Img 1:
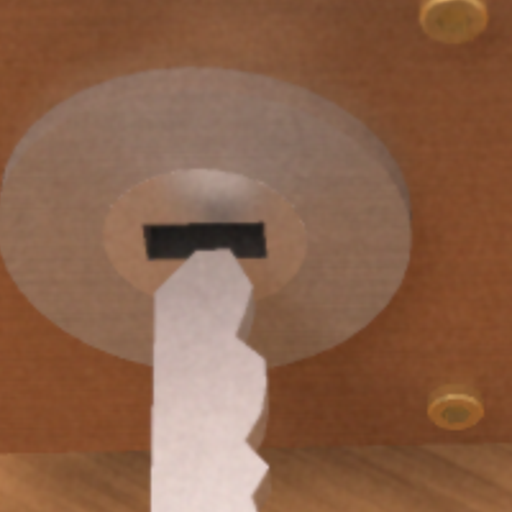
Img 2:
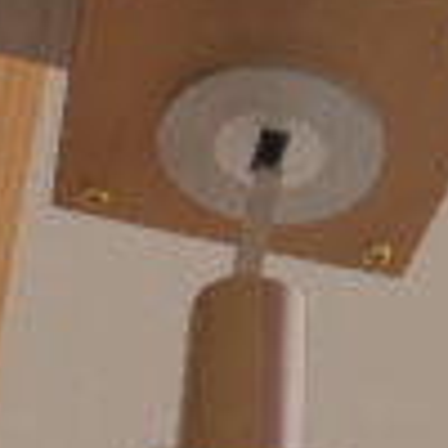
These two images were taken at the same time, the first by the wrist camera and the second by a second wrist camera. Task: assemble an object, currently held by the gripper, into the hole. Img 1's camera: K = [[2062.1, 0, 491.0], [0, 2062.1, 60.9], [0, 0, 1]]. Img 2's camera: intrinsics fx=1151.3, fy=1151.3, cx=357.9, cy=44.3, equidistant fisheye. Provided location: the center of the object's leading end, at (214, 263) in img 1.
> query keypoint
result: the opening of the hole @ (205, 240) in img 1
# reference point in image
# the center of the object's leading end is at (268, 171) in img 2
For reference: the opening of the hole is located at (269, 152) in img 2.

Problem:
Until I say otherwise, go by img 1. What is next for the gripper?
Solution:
Tilt the object's back end 4 degrees left and 4 degrees towards the camera, pivoting on its tip. Move the object 1 mm left. Then push it straight in.
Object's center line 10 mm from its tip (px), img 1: (214, 395)
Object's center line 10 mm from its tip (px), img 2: (253, 238)
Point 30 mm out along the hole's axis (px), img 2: (247, 368)
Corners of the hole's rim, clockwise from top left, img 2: (262, 126), (291, 133), (275, 176), (248, 170)
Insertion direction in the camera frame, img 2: [0.02, -0.66, 0.75]
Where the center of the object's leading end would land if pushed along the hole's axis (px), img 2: (270, 156)
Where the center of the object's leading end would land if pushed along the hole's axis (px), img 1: (216, 237)

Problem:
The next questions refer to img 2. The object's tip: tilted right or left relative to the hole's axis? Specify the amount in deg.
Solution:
5 degrees right

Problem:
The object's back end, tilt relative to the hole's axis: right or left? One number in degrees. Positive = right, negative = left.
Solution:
-5
